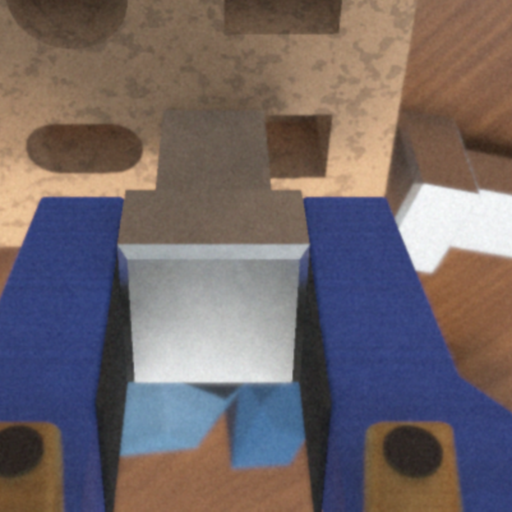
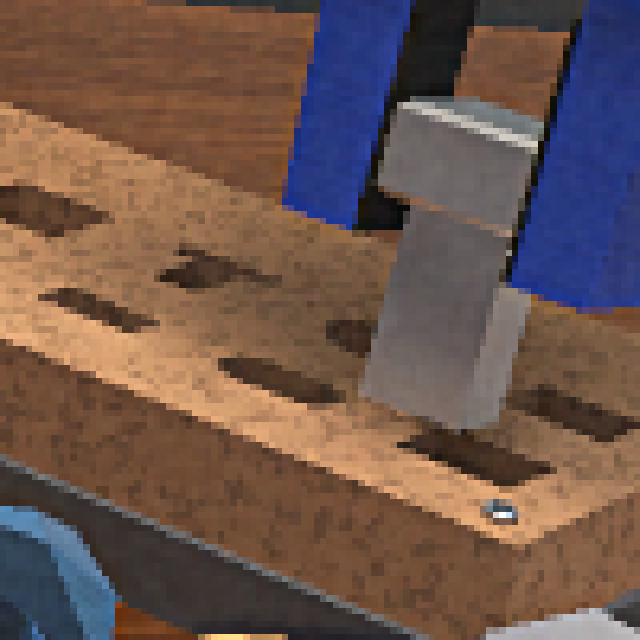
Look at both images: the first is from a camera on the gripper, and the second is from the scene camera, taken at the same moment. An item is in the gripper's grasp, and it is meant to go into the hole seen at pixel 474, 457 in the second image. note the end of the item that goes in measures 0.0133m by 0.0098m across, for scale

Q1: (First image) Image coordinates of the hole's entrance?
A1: (274, 147)
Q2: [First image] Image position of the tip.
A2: (213, 140)
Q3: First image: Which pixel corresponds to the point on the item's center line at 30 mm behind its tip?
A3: (213, 288)
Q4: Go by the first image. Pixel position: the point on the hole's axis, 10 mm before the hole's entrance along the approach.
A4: (279, 198)
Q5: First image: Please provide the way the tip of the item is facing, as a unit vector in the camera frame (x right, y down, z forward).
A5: [0.00, -0.51, 0.86]
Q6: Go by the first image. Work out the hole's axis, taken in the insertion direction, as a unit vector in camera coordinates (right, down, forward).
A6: [-0.01, -0.63, 0.77]
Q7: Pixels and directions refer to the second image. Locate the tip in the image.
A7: (426, 412)
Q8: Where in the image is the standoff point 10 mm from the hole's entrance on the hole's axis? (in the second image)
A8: (492, 376)
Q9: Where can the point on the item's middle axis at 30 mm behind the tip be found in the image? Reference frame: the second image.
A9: (494, 164)
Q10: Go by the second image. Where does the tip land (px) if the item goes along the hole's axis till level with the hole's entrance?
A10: (423, 426)
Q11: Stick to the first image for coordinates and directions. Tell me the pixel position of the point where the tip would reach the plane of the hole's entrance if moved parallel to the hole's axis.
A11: (213, 132)
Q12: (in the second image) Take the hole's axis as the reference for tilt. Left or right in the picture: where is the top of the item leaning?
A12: Right
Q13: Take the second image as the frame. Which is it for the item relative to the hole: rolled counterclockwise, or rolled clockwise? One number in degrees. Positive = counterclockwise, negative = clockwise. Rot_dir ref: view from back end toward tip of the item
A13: 0.0
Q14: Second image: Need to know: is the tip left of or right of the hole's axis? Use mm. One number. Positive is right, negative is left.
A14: -6
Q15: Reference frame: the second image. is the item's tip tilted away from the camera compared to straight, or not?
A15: no
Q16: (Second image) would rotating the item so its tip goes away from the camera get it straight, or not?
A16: yes
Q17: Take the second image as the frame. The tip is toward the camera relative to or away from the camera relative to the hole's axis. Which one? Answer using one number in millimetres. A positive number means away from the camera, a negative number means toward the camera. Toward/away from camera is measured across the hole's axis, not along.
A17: 6
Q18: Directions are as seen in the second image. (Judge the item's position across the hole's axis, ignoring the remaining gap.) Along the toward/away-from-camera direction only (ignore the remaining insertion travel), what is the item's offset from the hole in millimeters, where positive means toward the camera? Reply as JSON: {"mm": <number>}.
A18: {"mm": -6}
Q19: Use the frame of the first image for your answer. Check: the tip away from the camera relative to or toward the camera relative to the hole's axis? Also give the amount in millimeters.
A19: Toward, 3 mm
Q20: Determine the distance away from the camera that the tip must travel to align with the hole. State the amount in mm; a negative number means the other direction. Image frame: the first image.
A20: 3
